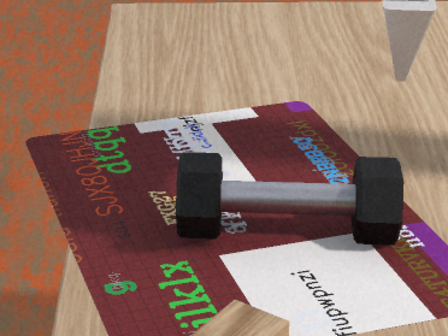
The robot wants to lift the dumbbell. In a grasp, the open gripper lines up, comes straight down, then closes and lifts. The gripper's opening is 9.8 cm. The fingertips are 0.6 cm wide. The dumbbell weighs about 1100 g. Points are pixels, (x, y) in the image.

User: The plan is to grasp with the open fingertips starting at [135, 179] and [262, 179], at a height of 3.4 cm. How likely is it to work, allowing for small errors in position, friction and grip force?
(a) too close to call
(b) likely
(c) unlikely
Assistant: a
